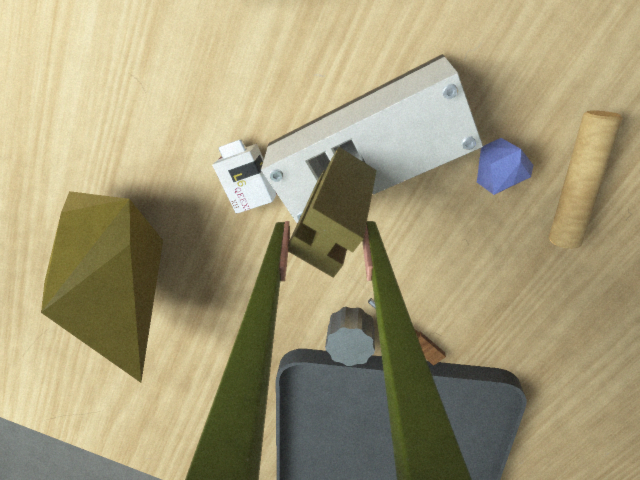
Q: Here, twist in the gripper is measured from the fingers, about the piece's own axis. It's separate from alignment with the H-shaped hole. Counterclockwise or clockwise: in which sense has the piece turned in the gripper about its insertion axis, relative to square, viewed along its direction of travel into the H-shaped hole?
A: Clockwise

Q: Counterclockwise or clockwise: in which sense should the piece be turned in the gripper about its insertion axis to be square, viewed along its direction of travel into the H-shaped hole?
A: Counterclockwise

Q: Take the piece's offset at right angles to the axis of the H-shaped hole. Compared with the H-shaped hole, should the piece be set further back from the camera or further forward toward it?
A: Further forward

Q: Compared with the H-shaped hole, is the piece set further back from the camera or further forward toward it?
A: Further back

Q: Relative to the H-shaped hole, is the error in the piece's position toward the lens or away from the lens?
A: Away from the lens

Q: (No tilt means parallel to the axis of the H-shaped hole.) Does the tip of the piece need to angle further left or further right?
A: Further left

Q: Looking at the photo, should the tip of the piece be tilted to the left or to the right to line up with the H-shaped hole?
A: To the left.

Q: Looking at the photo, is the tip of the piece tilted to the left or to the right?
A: To the right.

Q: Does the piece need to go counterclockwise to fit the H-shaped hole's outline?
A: No

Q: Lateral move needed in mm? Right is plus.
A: -2.7 mm

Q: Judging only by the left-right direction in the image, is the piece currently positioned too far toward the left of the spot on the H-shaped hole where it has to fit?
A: No

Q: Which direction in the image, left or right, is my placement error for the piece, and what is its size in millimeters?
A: Right, 2.7 mm

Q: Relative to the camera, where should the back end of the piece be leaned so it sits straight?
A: Away from the camera

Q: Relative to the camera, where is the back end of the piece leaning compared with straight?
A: Toward the camera
